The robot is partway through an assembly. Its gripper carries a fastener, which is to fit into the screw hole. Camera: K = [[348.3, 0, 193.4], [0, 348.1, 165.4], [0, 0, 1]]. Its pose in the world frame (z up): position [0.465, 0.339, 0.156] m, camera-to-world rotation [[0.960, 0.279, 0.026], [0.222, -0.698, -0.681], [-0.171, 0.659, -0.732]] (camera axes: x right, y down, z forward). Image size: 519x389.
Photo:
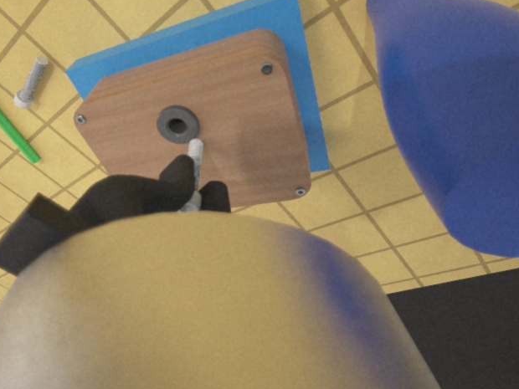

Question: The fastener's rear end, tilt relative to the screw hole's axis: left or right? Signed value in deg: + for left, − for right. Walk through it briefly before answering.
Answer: Tip at (196, 143)
30 mm back along its center line: (187, 200)
If it were straight, that would be at (182, 196)
The difference has a component of 6.5 px right
At about 2.83 px/mm, that's 6.5 / 2.83 = 2.3 mm
Its rear end leans asin(2.3 / 30) = 4° that way, so its tip points left
Answer: -4
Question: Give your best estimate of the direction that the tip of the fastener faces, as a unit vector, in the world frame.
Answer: [-0.08, 0.05, -1.00]
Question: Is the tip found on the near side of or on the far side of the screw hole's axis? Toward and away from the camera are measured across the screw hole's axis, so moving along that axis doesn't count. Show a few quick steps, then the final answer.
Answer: Tip at (196, 143), screw hole at (177, 127)
Gap along the axis ≈ 1.2 mm
Pushed straight in, it lands at (197, 142)
Its miss has a component of 7.7 px to the far side
Scale that way ≈ 1.9 px/mm
Offset = 7.7 / 1.9 = 4.1 mm
Answer: Far side
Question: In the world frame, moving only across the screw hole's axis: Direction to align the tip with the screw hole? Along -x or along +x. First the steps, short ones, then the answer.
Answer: Move right ≈ -9.7 mm, along [1.00, -0.03, 0.00]
Move to the far side ≈ -4.0 mm, along [-0.03, -1.00, 0.00]
x: -9.7 × 1.0 + -4.0 × -0.03 = -9.6 mm
Answer: -x
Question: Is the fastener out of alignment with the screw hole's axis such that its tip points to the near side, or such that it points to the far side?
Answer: Near side
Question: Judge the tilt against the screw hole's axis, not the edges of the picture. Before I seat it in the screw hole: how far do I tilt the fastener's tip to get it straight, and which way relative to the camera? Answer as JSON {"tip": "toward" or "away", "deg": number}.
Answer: {"tip": "away", "deg": 2}
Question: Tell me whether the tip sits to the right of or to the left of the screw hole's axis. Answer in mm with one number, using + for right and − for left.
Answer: 9.7
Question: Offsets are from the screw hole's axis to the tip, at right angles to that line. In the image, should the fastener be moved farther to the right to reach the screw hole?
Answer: No
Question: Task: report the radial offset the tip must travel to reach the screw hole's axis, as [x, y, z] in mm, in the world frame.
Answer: [-9.5, 4.3, 0.0]
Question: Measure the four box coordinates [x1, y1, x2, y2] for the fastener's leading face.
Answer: [189, 138, 203, 149]
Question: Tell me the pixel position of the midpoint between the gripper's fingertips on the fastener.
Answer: (193, 180)
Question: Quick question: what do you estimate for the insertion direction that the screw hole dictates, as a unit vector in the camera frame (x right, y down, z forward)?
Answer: [0.17, -0.66, 0.73]
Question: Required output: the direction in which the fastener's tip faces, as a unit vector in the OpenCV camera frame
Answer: [0.11, -0.71, 0.70]
